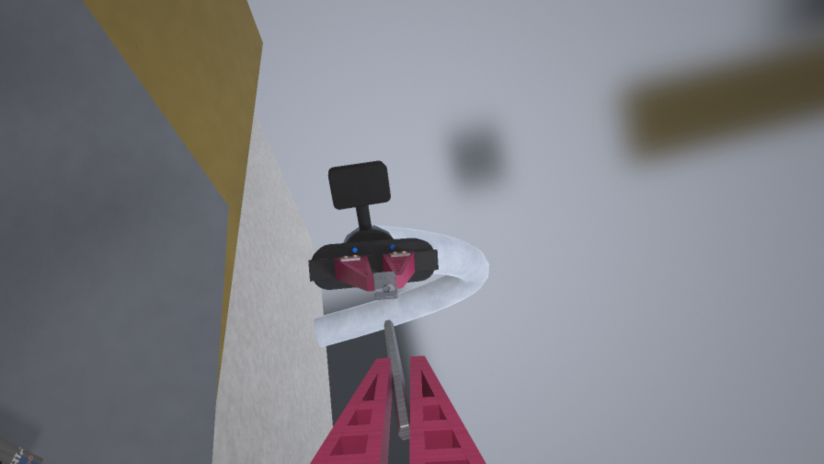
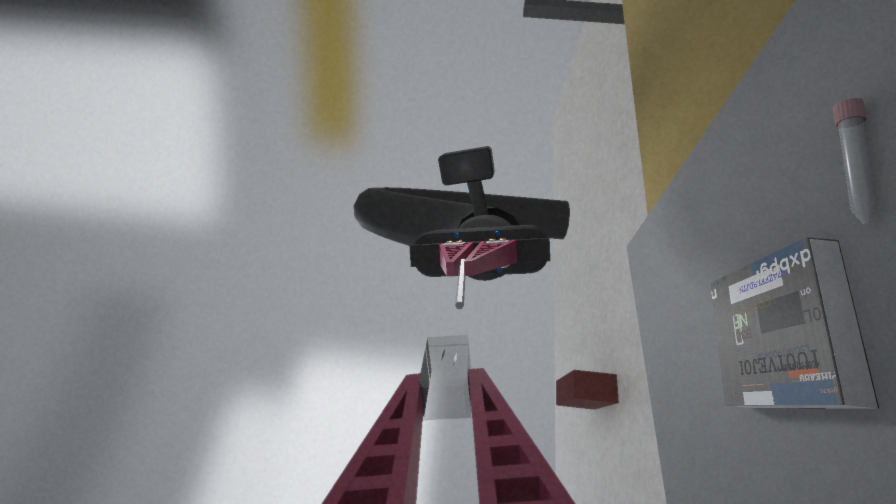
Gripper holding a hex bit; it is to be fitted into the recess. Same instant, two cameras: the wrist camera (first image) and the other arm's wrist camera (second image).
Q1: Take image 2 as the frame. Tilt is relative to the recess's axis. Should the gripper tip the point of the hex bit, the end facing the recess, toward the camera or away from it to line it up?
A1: Away from it
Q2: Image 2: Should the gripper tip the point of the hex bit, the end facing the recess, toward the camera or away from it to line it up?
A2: Away from it
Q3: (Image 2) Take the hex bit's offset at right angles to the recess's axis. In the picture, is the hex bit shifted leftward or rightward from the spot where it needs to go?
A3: It's shifted rightward.
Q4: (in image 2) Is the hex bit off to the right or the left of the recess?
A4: It's off to the right.
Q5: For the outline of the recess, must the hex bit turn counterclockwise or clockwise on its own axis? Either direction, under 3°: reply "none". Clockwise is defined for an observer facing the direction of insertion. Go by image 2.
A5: clockwise
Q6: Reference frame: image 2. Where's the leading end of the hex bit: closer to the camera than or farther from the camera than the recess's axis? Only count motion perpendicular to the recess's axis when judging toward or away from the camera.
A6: farther
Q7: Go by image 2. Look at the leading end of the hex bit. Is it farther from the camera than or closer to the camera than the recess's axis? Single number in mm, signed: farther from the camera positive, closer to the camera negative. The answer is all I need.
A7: 5.8
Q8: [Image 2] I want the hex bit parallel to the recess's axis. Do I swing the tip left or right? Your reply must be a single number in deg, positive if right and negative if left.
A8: 1
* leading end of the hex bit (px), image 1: [388, 323]
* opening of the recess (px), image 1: [385, 288]
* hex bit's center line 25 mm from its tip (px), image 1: [391, 344]
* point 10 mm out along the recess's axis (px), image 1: [386, 292]
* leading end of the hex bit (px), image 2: [459, 305]
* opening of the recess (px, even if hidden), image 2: [449, 352]
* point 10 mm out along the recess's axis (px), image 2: [450, 338]
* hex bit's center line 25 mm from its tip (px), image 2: [460, 288]
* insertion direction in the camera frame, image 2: [-0.05, 0.28, -0.96]
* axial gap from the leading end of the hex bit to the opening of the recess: 53.3 mm
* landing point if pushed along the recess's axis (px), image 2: [455, 368]
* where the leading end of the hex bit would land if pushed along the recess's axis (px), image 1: [384, 299]
